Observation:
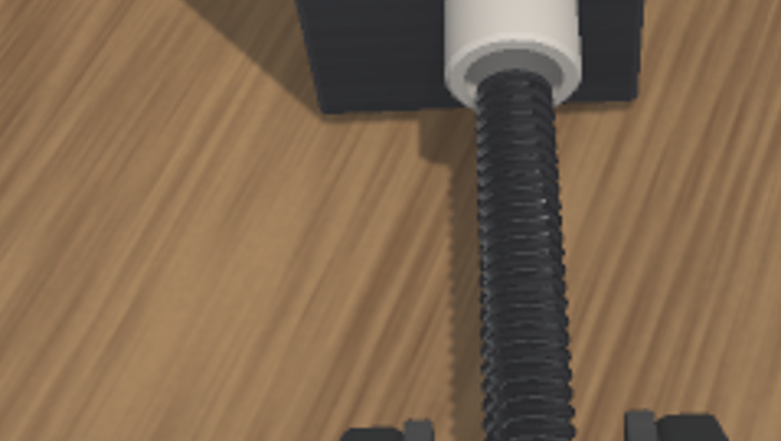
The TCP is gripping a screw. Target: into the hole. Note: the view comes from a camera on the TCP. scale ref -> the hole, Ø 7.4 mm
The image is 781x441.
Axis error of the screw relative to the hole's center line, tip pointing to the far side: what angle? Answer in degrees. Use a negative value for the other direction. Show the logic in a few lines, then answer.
If it were straight, the screw would be seen about 53° from end-on
It's seen about 53° from end-on
Its rear end leans 53 - 53 = 0°
Answer: 0
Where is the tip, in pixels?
(514, 91)
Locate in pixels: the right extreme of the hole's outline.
(563, 77)
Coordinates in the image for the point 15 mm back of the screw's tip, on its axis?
(522, 267)
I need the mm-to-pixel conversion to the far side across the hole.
8.2
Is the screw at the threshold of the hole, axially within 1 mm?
yes
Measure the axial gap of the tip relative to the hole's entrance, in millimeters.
0.1
